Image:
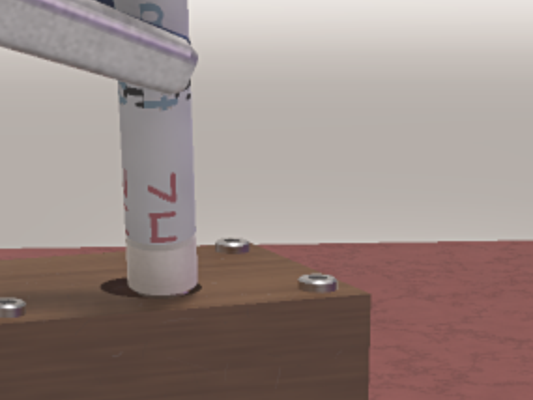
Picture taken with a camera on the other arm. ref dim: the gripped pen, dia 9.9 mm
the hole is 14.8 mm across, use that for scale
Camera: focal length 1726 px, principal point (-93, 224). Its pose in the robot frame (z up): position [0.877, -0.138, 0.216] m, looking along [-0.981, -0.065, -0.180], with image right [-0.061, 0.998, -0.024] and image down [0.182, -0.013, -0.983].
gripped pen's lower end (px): (162, 287)
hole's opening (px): (150, 286)
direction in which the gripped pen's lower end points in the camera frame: [0.09, 0.93, 0.36]
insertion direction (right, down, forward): [0.02, 0.98, 0.18]
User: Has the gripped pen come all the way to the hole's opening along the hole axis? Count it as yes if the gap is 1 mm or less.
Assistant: yes
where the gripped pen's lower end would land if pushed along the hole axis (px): (162, 294)
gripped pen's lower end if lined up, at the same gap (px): (150, 280)
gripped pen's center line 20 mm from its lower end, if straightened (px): (163, 148)
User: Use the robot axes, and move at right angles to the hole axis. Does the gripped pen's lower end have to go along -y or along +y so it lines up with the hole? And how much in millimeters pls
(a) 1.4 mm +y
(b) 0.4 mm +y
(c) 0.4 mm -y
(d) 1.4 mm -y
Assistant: d
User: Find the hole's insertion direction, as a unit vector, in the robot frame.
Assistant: [0.00, 0.00, -1.00]
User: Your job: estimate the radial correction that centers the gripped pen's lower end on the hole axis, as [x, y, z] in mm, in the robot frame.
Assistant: [-4.8, -1.4, 0.0]
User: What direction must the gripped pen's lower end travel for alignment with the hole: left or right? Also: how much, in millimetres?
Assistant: 1.8 mm left
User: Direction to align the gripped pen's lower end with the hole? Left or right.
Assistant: left
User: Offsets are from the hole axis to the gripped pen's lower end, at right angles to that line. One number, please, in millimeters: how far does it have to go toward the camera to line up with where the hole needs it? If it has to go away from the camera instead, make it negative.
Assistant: -4.7 mm
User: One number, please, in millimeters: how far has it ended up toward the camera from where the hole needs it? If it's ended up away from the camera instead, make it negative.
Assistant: +4.7 mm
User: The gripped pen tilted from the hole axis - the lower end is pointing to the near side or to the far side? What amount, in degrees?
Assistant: 11 deg to the far side
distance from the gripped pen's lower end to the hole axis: 5.0 mm
